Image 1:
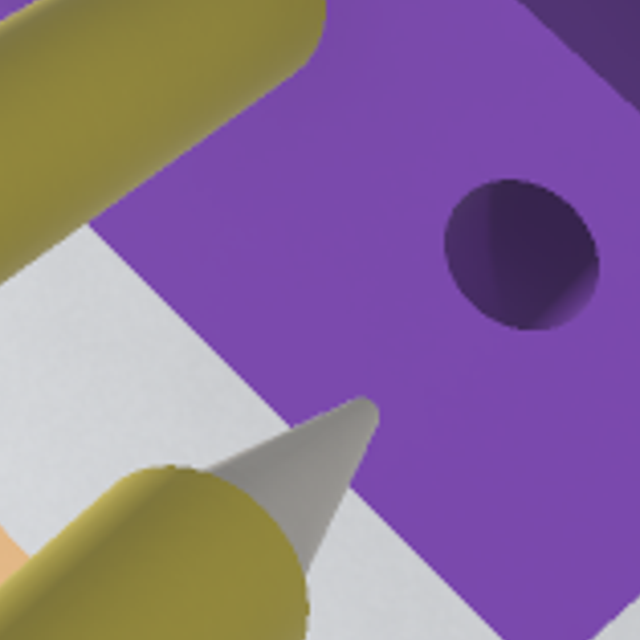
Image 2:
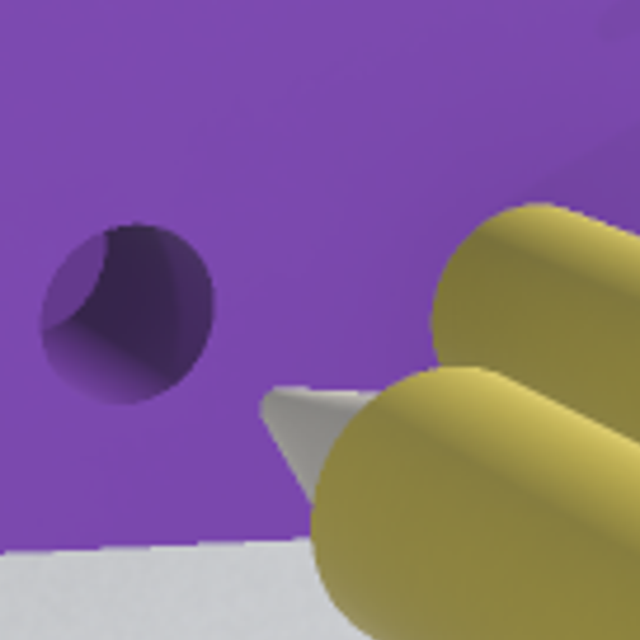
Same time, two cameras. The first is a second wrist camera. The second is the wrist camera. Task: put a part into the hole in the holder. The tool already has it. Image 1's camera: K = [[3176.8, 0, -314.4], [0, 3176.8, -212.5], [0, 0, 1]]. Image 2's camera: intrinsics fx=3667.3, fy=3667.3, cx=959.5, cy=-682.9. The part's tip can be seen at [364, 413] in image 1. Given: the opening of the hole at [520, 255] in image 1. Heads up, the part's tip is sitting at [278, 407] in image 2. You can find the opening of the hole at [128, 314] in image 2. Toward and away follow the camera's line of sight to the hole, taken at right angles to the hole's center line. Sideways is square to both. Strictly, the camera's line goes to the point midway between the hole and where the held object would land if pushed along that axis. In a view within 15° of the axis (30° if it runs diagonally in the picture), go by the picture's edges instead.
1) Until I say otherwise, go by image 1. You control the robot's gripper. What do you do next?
It's lined up and straight, so push it straight in.
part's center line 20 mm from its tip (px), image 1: [207, 568]
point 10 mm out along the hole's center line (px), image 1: [460, 313]
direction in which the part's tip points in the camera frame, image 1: [0.55, -0.22, 0.80]
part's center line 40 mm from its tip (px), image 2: [621, 616]
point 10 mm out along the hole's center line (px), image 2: [186, 349]
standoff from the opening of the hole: 24.8 mm
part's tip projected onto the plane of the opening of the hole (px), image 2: [124, 314]
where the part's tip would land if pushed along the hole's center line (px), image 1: [523, 258]
